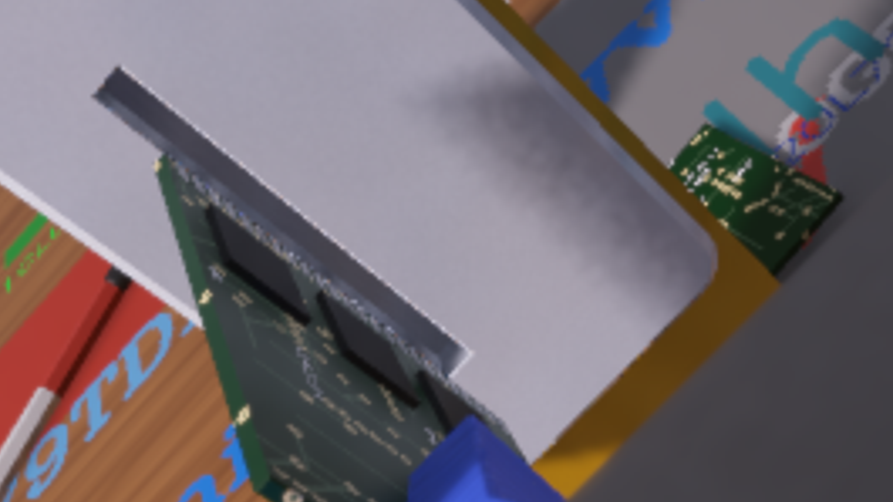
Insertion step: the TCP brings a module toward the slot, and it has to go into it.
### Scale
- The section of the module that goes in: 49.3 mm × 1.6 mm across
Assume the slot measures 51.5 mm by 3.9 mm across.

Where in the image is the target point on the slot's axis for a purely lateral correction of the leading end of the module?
[316, 271]
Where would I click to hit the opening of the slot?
[299, 236]
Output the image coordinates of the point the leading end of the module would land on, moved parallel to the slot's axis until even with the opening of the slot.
[325, 267]
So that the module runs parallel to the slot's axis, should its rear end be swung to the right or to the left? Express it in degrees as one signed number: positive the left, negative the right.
0
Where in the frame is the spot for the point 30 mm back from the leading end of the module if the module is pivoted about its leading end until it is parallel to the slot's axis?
[409, 439]
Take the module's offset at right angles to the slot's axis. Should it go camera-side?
Yes.
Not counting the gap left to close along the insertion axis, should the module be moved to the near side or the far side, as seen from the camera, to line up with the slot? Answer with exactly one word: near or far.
near
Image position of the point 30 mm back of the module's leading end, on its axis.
[409, 439]
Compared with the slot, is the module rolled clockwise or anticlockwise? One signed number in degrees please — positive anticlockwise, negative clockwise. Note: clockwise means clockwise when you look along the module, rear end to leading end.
0
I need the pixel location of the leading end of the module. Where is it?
[343, 303]
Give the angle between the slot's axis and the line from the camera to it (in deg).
24°
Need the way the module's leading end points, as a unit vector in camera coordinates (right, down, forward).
[-0.29, -0.54, 0.79]
